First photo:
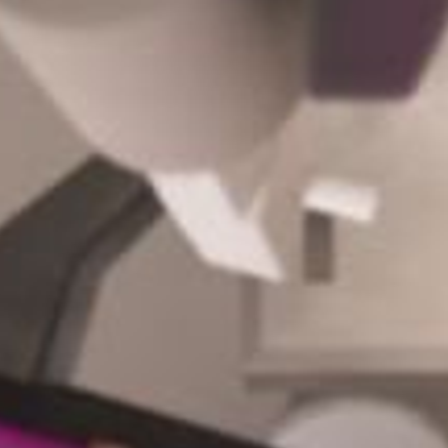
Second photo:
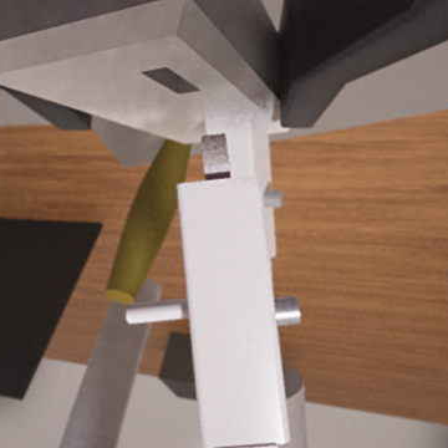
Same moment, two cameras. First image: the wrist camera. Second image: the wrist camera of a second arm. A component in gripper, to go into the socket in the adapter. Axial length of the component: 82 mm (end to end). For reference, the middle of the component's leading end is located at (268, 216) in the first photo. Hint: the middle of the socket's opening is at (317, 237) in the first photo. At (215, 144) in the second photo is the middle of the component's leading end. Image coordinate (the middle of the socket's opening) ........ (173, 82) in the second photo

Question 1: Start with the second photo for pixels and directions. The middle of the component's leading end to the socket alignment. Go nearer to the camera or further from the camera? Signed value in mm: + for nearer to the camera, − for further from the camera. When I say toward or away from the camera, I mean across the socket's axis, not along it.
-2.0
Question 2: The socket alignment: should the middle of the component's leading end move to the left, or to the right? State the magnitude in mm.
4.9 mm left
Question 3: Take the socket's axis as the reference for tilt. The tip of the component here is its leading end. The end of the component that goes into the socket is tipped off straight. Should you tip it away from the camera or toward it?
toward
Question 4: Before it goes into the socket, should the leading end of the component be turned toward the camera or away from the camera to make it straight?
toward
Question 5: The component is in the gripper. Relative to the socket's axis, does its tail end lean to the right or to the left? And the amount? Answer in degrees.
2 degrees right
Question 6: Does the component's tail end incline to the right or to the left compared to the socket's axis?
right
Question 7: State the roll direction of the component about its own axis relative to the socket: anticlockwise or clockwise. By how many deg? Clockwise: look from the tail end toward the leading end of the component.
17 degrees clockwise
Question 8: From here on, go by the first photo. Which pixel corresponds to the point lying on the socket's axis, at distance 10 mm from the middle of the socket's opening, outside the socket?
(318, 211)
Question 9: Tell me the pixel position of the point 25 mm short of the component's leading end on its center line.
(240, 151)
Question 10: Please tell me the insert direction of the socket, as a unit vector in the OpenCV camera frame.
[0.04, 0.17, 0.98]
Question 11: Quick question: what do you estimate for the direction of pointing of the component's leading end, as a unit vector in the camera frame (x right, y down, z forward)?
[0.11, 0.11, 0.99]
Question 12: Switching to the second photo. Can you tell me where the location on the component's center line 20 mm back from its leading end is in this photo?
(233, 310)
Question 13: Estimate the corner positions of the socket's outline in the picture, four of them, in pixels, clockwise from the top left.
(139, 72), (166, 66), (201, 90), (178, 94)
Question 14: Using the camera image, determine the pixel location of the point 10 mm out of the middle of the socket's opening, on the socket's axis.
(177, 159)
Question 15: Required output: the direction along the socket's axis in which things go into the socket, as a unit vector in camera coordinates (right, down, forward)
[-0.06, -1.00, 0.03]
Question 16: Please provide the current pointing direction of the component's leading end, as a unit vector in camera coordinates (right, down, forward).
[-0.11, -0.99, 0.11]
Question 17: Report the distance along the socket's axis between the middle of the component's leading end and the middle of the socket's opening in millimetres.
8.6 mm
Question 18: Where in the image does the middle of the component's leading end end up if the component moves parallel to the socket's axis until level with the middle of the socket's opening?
(211, 75)
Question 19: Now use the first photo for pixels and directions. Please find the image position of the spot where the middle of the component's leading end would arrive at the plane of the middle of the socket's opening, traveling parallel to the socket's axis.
(270, 238)
